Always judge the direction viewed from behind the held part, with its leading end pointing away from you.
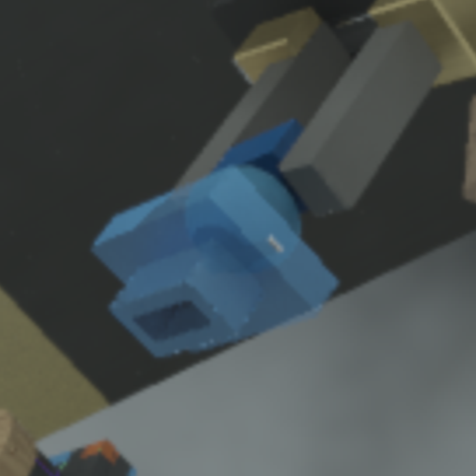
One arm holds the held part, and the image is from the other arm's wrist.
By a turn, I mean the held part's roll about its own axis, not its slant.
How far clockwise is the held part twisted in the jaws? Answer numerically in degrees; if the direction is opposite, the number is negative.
6
